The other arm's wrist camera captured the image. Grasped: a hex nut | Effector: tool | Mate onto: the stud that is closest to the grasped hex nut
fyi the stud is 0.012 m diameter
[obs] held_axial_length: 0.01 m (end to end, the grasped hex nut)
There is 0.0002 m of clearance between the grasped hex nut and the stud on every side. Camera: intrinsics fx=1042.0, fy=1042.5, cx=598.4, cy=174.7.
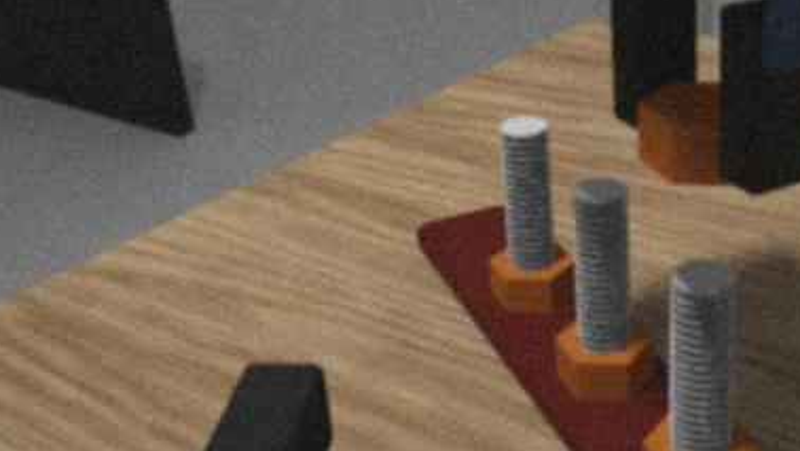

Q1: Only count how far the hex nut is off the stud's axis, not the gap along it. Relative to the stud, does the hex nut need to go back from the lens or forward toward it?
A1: Back from the lens, 3 mm.
